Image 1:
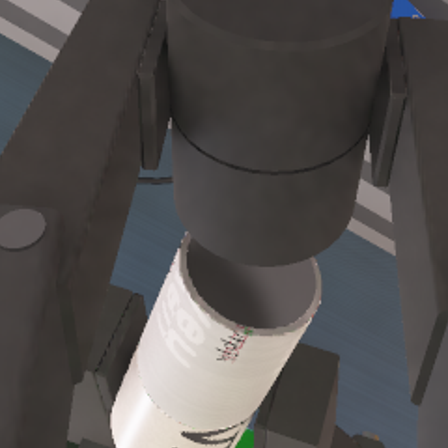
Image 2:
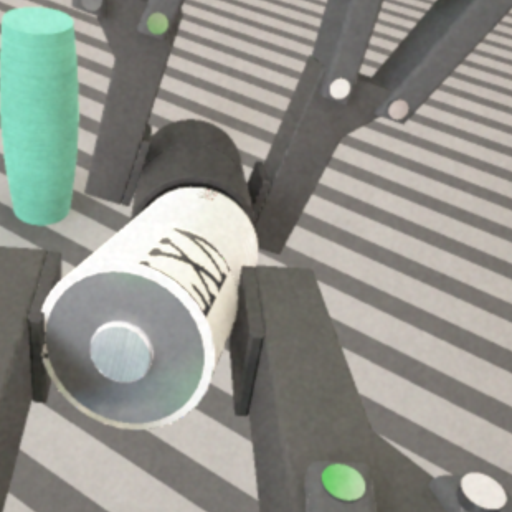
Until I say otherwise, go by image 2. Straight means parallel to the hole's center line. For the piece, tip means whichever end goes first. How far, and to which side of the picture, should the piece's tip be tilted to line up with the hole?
13° to the left
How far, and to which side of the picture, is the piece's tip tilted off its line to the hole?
13° to the right
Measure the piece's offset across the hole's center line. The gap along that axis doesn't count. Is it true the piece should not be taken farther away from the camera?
No
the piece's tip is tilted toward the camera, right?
no
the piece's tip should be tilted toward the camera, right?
yes
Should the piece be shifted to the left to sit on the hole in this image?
Yes
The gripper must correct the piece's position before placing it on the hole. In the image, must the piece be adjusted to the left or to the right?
To the left
